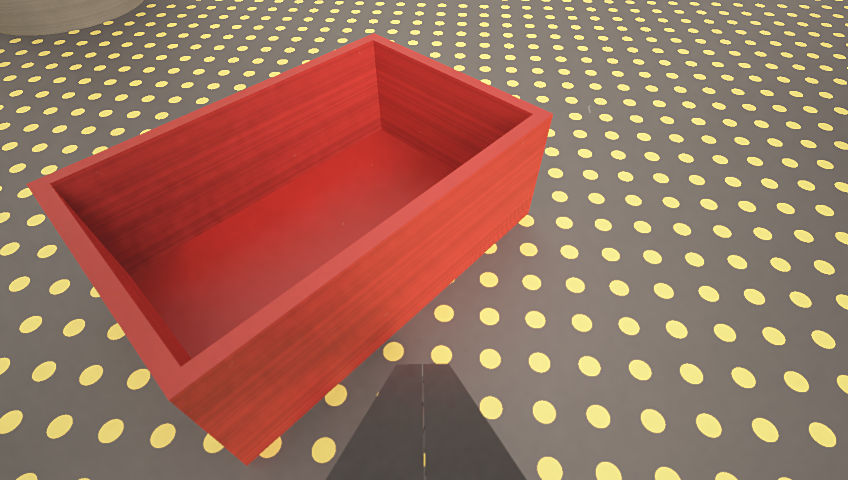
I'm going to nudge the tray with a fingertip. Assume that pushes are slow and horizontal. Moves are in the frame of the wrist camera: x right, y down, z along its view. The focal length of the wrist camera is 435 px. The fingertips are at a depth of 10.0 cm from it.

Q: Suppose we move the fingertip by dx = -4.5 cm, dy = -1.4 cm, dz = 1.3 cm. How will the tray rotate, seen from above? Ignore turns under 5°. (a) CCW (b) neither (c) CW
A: c

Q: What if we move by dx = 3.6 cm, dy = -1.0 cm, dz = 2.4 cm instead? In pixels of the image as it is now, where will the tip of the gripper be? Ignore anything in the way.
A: (549, 316)

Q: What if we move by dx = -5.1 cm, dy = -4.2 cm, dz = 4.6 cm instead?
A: (271, 209)
